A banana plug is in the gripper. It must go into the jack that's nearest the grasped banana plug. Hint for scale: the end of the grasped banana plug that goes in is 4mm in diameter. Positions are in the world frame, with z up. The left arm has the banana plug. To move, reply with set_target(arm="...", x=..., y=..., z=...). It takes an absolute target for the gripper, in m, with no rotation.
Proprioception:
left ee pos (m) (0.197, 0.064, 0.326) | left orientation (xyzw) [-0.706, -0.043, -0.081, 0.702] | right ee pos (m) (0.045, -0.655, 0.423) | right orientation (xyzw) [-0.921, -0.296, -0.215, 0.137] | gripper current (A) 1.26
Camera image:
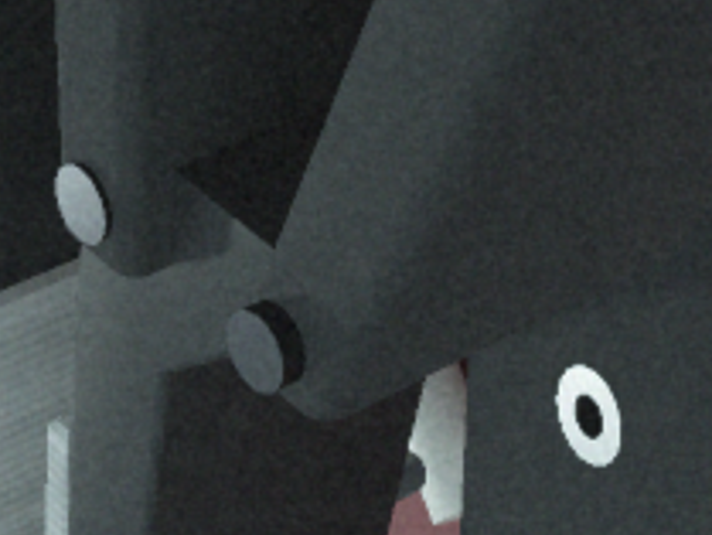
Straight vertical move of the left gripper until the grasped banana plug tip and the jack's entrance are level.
set_target(arm="left", x=0.197, y=0.064, z=0.306)

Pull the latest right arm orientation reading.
[-0.921, -0.296, -0.215, 0.137]
